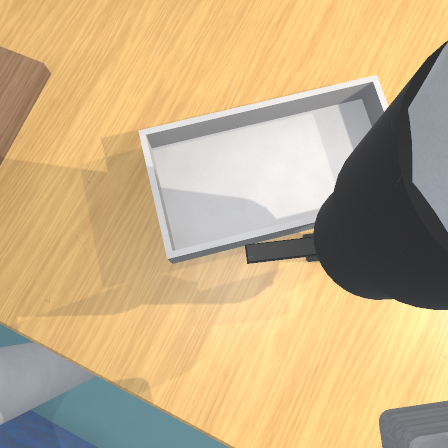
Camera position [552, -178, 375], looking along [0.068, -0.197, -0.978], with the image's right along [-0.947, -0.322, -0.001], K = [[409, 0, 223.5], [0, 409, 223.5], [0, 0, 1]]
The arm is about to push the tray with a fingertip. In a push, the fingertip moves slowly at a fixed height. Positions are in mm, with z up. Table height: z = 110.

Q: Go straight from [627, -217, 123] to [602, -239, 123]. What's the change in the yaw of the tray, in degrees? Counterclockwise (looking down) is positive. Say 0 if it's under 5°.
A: 0
